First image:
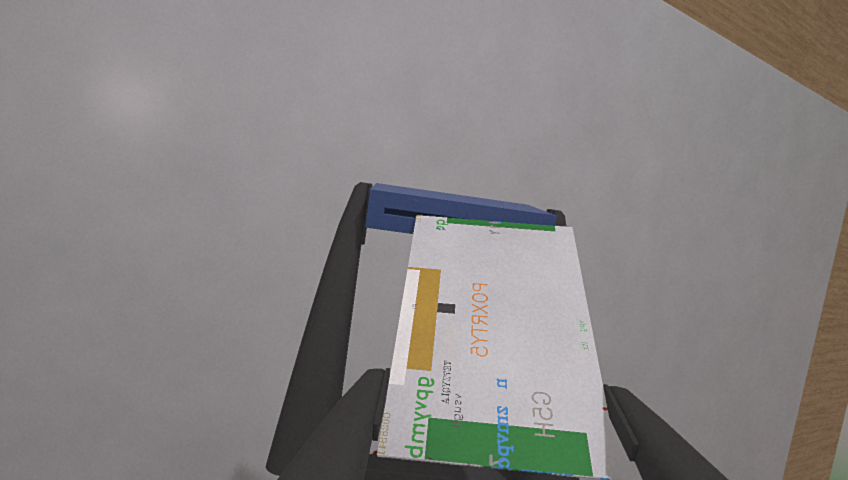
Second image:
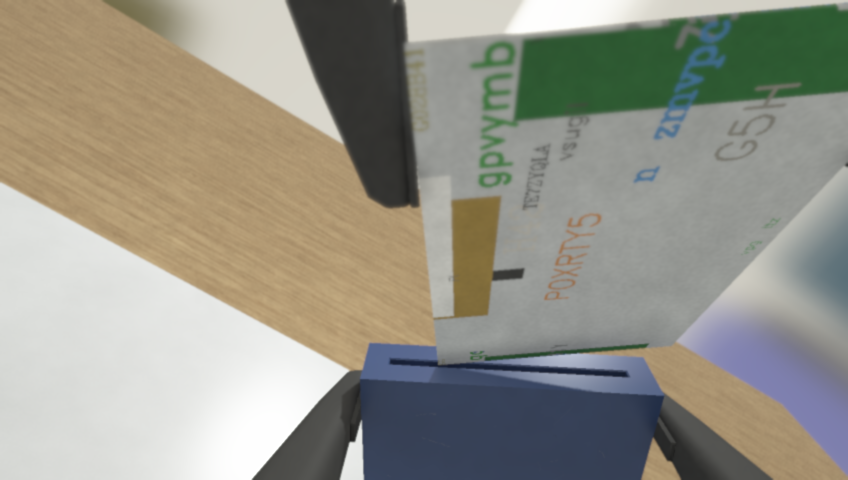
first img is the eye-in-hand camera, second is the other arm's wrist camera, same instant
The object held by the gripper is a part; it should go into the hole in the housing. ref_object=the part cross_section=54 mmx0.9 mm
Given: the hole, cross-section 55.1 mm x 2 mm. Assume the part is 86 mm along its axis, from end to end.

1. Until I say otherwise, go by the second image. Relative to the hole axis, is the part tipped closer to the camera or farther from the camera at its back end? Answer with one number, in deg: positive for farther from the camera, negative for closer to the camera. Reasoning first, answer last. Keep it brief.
If it were straight, the part would be seen about 55° from end-on
It's seen about 23° from end-on
Its back end leans 55 - 23 = 32° closer to the camera, so its tip points farther from the camera
So: -32
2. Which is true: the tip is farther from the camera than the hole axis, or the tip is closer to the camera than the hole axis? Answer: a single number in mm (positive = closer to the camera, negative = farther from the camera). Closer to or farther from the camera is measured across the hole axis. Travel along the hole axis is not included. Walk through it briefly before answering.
Tip at [553, 354], hole at [507, 367]
Gap along the axis ≈ 3.1 mm
Pushed straight in, it lands at [552, 364]
Its miss has a component of 10.7 px farther from the camera
Scale that way ≈ 2.62 px/mm
Offset = 10.7 / 2.62 = 4.1 mm
So: -4.1
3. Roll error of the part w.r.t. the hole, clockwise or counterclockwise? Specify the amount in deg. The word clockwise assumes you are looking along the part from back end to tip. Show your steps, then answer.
Across its tip, its midline runs from [444, 362] to [664, 345]
Matched to the hole, that would run from [443, 351] to [667, 356]
So it's rolled about 6° counterclockwise
So: 6° counterclockwise
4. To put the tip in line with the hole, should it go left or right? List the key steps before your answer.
Tip at [553, 354], hole at [507, 367]
Gap along the axis ≈ 3.1 mm
Pushed straight in, it lands at [552, 364]
Its miss has a component of 44.0 px right
Scale that way ≈ 4.41 px/mm
Offset = 44.0 / 4.41 = 10.0 mm
So: left
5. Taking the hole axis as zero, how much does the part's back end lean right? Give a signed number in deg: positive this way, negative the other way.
4
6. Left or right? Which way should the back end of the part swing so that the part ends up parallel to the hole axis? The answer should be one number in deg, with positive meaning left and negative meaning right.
4
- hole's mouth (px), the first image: [461, 221]
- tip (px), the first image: [493, 221]
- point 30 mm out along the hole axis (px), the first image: [473, 234]
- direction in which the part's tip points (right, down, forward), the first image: [0.09, -0.66, 0.74]
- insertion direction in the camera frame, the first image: [-0.04, -0.16, 0.99]
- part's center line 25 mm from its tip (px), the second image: [574, 307]
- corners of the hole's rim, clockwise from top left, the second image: [391, 358], [624, 371], [627, 376], [390, 363]
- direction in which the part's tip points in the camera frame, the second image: [0.06, 0.54, 0.84]
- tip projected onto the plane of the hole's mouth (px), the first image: [492, 220]
